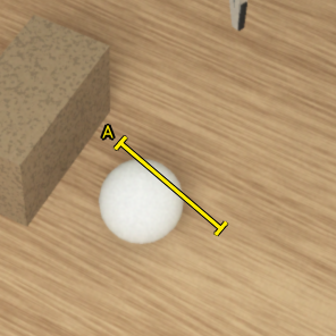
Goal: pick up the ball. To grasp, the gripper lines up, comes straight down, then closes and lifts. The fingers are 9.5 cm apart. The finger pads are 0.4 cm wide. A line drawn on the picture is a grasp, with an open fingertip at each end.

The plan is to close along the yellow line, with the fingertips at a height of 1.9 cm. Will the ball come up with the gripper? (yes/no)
no
